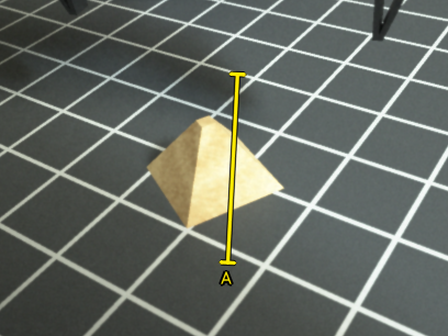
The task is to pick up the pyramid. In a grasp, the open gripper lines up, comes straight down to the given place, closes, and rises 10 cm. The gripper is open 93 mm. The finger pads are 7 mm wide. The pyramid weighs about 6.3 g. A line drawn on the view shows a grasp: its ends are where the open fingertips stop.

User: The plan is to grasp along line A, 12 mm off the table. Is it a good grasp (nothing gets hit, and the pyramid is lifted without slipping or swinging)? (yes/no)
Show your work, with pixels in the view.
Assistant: Open fingertips: (227, 262) and (237, 74)
Way in: clear.
The fingers overlap it by 10 mm from their tips.
They meet a corner or a slope.
That's too steep for friction to hold.
Answer: no
